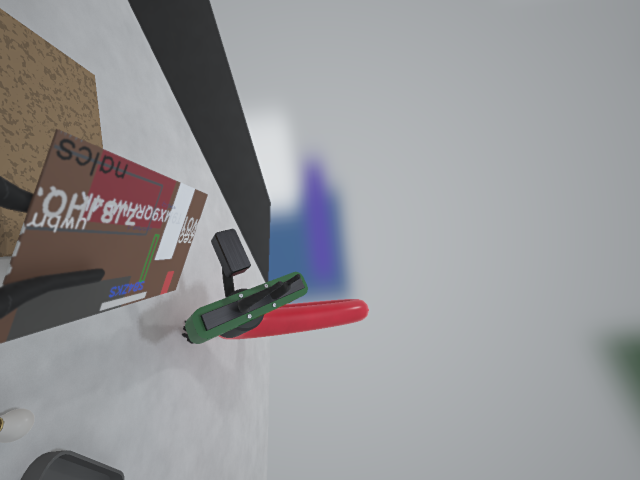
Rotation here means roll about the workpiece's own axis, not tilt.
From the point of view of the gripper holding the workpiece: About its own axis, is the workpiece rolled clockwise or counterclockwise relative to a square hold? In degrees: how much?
20 deg clockwise

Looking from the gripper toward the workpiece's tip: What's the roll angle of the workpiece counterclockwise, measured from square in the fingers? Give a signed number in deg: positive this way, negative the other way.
-20

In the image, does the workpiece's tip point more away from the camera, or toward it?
Away

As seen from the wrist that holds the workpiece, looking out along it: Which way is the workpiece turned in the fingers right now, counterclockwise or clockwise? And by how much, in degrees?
20 deg clockwise

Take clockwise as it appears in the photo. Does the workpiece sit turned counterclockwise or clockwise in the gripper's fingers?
Clockwise
